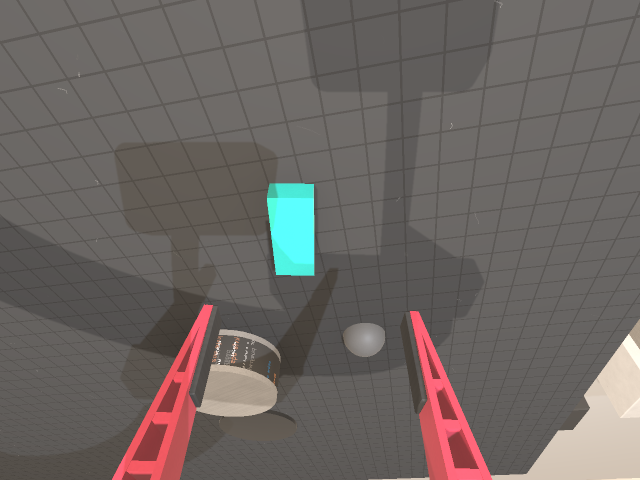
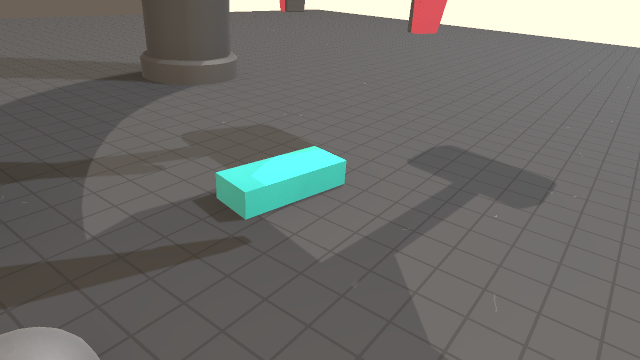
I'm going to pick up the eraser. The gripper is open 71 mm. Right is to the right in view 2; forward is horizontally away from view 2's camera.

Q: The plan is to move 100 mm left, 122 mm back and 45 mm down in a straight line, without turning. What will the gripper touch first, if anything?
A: Nothing
